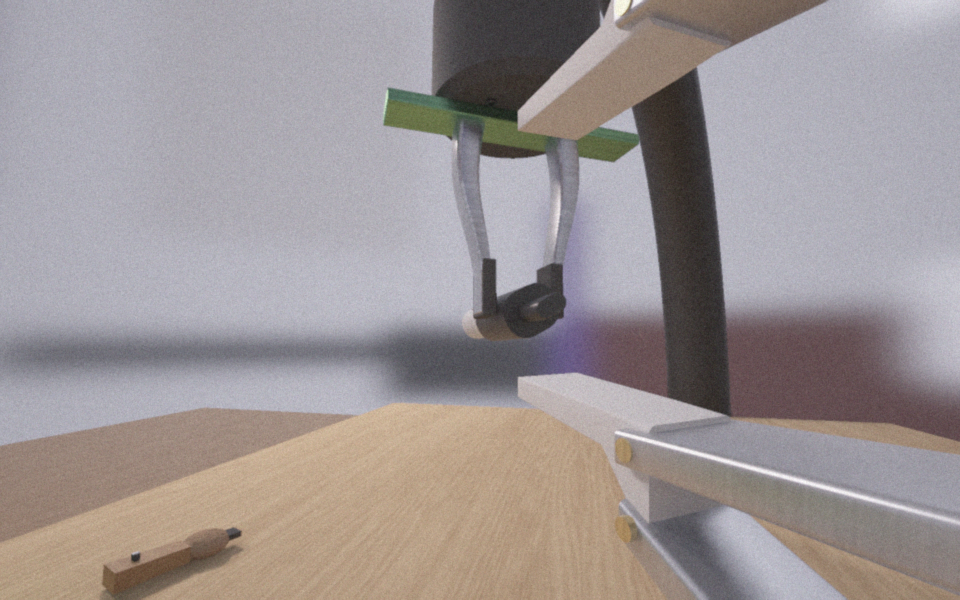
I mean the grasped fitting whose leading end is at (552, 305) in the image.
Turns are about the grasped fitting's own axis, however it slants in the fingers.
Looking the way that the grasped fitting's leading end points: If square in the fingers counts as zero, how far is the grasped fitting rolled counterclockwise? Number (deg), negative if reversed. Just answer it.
-28.2

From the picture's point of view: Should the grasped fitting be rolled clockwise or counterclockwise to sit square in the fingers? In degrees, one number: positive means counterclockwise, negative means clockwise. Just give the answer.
-28.2

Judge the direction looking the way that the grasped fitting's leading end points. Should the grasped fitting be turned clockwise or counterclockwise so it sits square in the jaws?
counterclockwise

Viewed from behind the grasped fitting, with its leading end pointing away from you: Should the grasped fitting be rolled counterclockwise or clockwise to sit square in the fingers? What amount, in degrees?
counterclockwise, 28.2°
